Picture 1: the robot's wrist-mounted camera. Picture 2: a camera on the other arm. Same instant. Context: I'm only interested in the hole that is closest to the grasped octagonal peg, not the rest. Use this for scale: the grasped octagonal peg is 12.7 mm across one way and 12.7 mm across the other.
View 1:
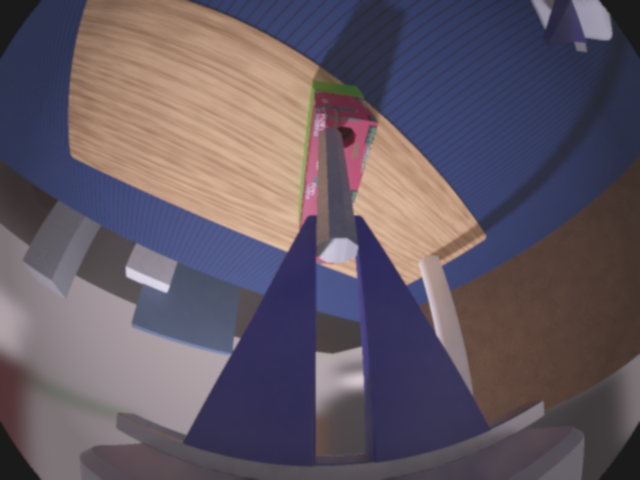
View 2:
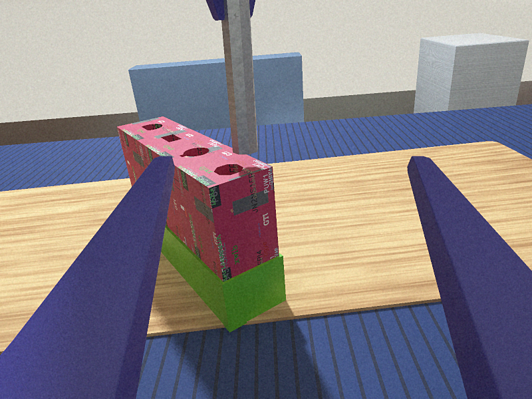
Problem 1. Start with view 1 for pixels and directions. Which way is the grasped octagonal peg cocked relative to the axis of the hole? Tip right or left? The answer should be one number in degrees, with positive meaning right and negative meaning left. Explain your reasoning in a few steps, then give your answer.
Tip at (329, 137)
50 mm back along its center line: (333, 192)
If it were straight, that would be at (338, 192)
The difference has a component of 4.4 px left
At about 2.52 px/mm, that's 4.4 / 2.52 = 1.7 mm
Its back end leans asin(1.7 / 50) = 2° that way, so its tip points right
Answer: 2

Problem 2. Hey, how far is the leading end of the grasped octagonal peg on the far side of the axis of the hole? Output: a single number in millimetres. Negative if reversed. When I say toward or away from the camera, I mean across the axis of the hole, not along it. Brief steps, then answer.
View 1: tip at (329, 137), hole at (343, 137)
View 2: tip at (245, 150), hole at (228, 169)
Let g be the gap along the axis, d the offset away from view 1's camera, and s the offset to the right in view 1
s ≈ -8.1 mm
In view 1 it looks -2.0 mm out along the axis: 0.45 g + 0.89 d + 0.06 s = -2.0
In view 2 it looks 8.7 mm out along the axis: 0.93 g + 0.25 d - 0.28 s = 8.7
Solving: g = 8.5 mm, d = -6.0 mm
Answer: -6.0

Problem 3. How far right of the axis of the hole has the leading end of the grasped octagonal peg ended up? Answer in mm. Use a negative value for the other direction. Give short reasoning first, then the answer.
Tip at (329, 137), hole at (343, 137)
Gap along the axis ≈ 8.6 mm
Pushed straight in, it lands at (328, 131)
Its miss has a component of 13.3 px left
Scale that way ≈ 1.66 px/mm
Offset = 13.3 / 1.66 = 8.0 mm
Answer: -8.0
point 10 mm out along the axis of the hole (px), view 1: (345, 144)
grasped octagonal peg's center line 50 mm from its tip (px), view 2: (238, 48)
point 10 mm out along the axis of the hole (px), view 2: (226, 151)
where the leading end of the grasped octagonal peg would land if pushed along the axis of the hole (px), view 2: (247, 165)

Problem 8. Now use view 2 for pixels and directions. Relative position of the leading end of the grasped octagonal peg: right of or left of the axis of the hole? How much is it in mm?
right, 9.9 mm

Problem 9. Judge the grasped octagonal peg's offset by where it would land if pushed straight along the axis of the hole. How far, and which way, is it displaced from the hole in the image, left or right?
9.9 mm right

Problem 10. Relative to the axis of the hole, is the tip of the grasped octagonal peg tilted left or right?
left

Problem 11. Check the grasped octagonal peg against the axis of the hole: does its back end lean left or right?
right
